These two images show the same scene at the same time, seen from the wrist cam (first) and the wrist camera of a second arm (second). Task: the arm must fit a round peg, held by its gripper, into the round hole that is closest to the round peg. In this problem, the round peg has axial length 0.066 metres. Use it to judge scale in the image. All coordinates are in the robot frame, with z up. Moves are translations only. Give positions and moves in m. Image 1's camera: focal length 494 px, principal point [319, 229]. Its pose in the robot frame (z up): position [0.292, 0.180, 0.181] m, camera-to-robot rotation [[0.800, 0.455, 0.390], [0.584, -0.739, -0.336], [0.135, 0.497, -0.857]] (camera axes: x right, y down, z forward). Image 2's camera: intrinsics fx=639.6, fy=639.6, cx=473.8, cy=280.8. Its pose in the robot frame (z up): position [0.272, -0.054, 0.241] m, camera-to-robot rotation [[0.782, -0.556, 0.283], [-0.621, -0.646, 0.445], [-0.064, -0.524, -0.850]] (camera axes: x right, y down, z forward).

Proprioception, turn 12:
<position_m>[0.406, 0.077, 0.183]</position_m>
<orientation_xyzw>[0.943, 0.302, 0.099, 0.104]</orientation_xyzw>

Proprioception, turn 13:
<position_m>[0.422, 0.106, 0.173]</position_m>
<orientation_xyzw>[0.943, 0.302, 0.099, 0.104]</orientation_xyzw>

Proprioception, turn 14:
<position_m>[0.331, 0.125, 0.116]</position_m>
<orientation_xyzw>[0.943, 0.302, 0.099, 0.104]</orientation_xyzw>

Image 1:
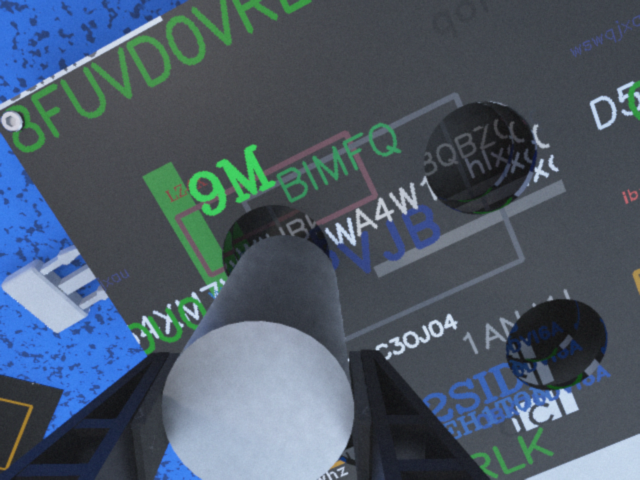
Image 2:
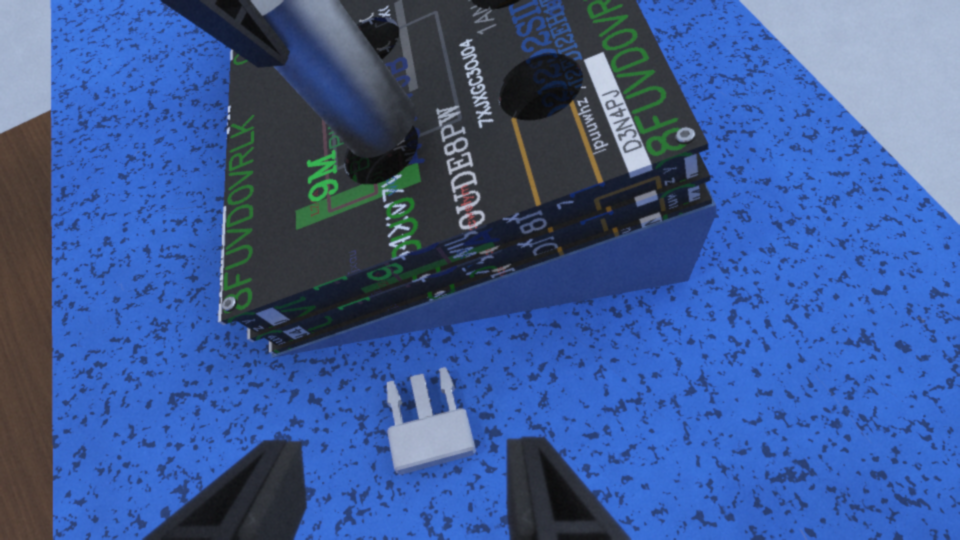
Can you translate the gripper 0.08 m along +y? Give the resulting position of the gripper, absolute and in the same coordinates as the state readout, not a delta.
[0.331, 0.205, 0.116]
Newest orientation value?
[0.943, 0.302, 0.099, 0.104]
